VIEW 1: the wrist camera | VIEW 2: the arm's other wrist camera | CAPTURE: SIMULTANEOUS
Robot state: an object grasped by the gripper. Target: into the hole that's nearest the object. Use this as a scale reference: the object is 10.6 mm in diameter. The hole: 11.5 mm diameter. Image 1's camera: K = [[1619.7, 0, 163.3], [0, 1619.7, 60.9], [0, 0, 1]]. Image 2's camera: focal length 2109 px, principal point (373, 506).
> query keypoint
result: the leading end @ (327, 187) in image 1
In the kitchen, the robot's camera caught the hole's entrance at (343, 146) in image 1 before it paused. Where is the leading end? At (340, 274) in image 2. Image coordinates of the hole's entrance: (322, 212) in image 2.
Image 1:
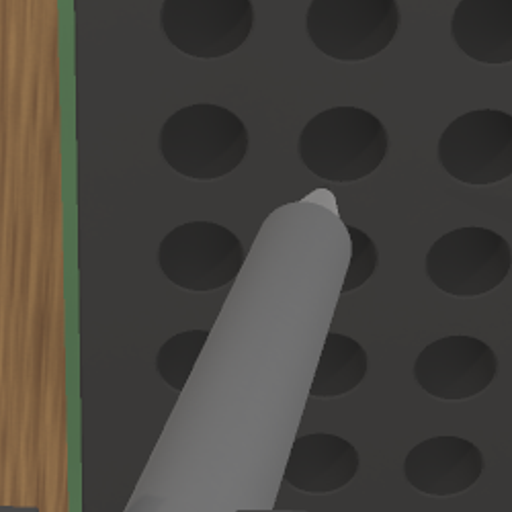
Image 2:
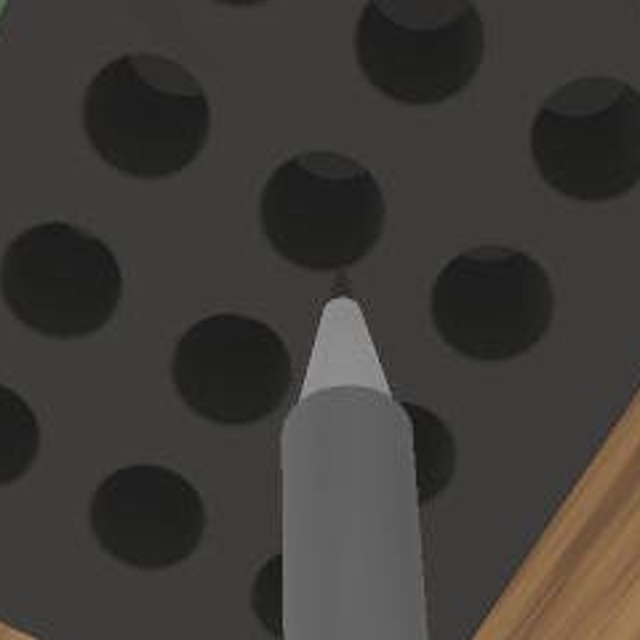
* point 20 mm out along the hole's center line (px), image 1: (356, 232)
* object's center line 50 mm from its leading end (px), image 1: (262, 351)
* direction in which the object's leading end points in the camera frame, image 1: [0.22, -0.24, 0.95]
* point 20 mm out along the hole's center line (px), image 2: (309, 287)
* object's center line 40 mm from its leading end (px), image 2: (354, 603)
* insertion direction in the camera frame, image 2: [0.03, -0.44, 0.90]
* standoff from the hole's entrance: 11.1 mm
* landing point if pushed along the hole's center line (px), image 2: (345, 233)
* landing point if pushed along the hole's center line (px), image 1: (321, 141)

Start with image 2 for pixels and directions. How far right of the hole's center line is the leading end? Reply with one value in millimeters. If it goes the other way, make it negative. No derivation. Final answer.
2.4

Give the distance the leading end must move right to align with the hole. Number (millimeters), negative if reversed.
-2.4

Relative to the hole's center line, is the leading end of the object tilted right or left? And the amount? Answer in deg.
left, 6°

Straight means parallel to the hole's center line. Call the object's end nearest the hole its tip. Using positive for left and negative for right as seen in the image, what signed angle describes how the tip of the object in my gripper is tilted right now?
6°

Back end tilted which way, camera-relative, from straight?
Away from the camera.

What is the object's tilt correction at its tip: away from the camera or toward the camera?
The tip needs 17° away from the camera.

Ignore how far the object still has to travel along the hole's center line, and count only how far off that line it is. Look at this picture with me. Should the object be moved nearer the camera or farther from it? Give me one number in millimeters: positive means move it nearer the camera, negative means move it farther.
+1.7 mm

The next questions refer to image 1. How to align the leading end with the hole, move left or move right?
right

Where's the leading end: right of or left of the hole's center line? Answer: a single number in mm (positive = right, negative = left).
-2.7
